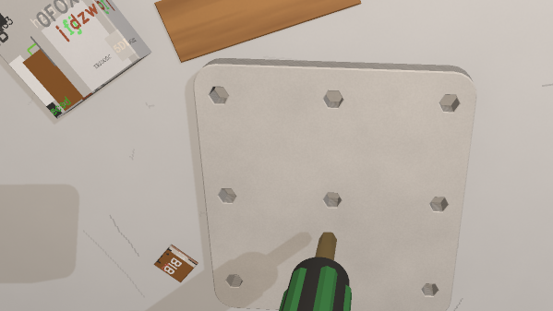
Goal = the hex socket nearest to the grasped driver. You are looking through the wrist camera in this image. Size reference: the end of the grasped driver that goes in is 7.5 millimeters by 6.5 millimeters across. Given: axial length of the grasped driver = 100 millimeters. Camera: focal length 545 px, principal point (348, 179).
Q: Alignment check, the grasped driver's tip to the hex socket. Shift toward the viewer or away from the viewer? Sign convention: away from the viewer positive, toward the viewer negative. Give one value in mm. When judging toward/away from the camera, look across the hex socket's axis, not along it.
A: -8.8
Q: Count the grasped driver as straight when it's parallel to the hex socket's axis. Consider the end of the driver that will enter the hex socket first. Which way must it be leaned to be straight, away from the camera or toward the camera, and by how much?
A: Toward the camera, 3.1°
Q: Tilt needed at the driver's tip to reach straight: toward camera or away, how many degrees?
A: Toward, 3.1°
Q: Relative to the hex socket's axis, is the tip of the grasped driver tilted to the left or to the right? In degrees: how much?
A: 0.9° right
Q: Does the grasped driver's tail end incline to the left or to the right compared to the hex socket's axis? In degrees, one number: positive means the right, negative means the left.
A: -0.9
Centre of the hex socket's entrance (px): (332, 200)
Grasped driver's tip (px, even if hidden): (328, 238)
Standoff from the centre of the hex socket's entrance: 17.5 mm
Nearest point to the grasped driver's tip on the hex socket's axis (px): (329, 220)
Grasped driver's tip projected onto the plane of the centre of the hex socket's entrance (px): (331, 217)
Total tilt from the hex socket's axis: 3.2°
